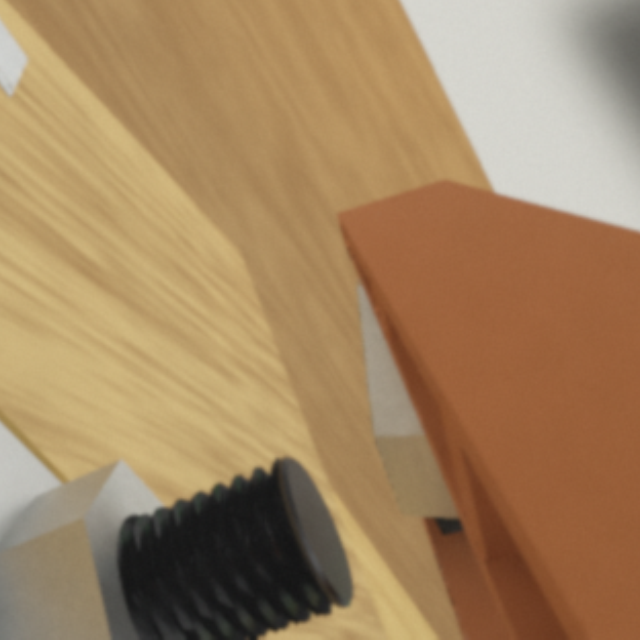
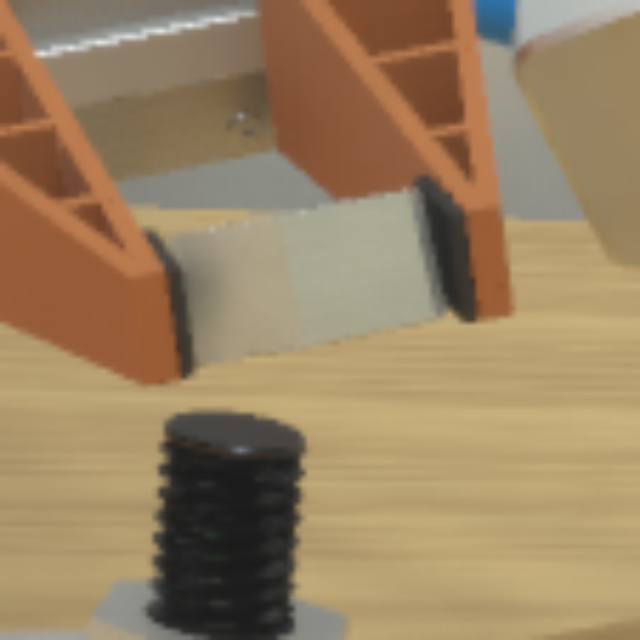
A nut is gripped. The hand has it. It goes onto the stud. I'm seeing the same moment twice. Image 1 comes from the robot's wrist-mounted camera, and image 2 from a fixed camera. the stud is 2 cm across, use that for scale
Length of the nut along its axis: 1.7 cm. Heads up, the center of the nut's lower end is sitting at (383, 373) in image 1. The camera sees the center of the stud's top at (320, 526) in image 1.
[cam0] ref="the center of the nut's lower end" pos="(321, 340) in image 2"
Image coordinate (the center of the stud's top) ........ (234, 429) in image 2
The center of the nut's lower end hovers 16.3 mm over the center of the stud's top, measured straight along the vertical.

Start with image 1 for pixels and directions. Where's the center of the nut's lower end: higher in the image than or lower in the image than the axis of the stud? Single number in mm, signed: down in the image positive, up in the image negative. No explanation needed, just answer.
-15
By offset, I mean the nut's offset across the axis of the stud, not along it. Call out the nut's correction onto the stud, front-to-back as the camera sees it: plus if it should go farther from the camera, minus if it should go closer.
-5 mm
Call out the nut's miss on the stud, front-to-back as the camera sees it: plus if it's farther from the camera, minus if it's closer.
+5 mm
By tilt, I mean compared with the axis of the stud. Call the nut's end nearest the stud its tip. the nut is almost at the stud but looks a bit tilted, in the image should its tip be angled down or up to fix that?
its tip should be angled down.
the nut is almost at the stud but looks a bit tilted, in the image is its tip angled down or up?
its tip is angled up.
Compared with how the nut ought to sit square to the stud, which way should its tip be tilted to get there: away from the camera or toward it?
Toward it
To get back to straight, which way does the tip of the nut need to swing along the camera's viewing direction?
Toward the camera
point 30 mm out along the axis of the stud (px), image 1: (539, 443)
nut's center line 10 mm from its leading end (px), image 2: (305, 264)
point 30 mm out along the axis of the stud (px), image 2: (251, 211)
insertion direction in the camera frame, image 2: [-0.06, 0.99, 0.11]
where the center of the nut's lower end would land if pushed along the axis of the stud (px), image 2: (311, 461)
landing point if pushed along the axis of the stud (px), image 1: (282, 416)
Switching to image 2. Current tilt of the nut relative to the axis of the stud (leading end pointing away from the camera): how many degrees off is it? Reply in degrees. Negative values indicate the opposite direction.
-12
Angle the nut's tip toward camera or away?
away
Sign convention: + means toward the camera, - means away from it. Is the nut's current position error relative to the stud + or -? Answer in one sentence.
The error is +.
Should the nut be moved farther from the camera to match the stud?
Yes
